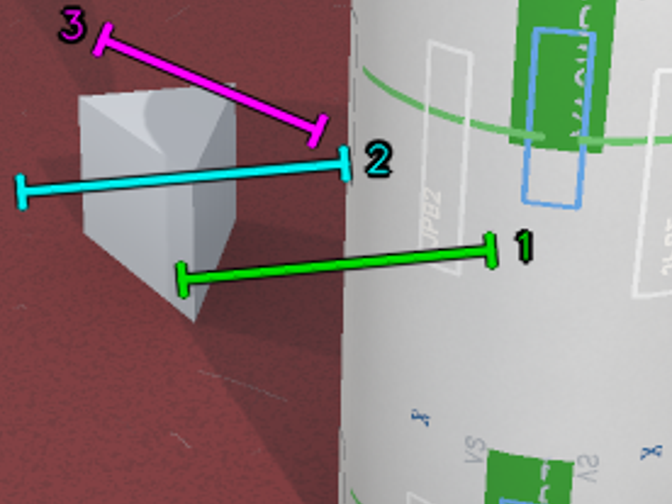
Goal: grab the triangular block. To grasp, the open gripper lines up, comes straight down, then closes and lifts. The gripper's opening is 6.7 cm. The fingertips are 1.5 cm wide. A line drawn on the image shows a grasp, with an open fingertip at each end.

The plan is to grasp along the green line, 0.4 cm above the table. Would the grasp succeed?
No.
